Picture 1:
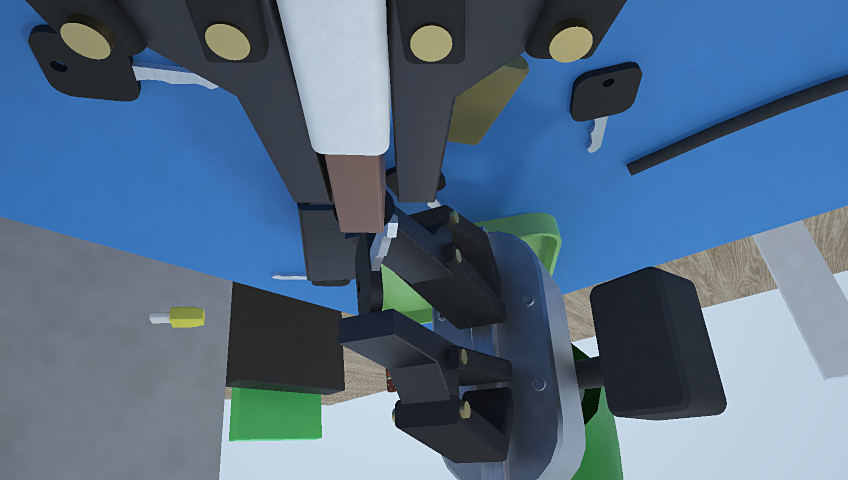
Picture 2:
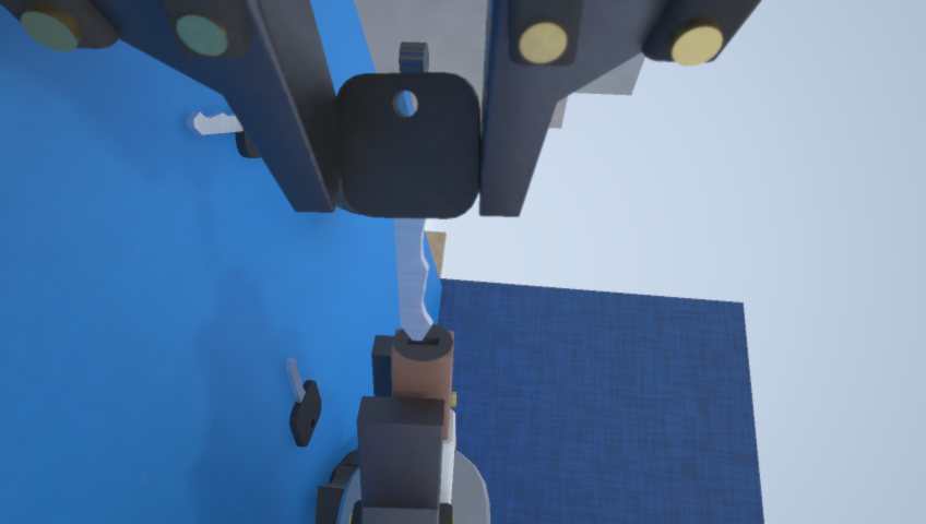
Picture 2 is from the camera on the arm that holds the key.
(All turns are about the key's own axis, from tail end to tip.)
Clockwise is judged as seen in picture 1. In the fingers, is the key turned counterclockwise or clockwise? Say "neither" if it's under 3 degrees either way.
Counterclockwise

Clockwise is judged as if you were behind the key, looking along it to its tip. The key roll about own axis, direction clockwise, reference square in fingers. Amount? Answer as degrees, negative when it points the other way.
7

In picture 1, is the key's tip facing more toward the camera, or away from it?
Toward
